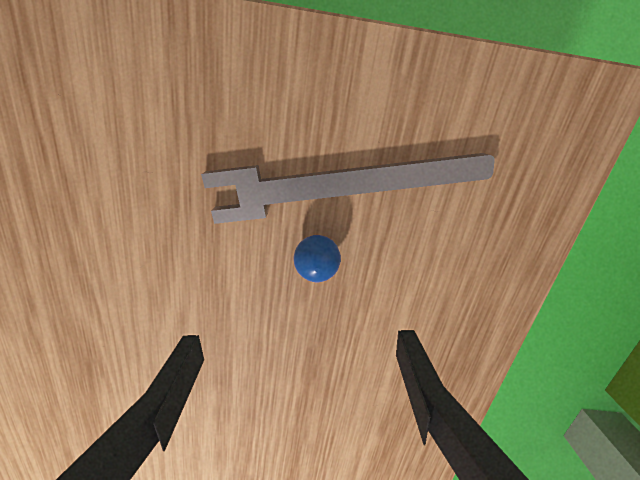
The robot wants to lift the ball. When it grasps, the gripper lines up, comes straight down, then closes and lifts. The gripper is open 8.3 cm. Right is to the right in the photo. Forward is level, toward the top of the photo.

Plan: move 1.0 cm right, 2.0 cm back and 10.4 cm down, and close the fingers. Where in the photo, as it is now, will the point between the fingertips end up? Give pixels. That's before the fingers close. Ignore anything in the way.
[320, 267]

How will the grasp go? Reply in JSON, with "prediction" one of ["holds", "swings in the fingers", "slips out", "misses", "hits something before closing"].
{"prediction": "holds"}

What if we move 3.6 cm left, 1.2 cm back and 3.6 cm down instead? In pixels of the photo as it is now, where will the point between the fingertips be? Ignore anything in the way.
[236, 315]

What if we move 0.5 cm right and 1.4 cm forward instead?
[311, 319]

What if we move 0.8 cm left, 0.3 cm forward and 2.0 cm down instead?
[284, 311]

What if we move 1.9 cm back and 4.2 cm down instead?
[303, 318]

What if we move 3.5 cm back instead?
[301, 402]

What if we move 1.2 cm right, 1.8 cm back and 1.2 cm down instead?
[326, 356]

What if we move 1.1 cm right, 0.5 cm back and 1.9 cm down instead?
[324, 326]

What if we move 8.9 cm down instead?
[305, 252]
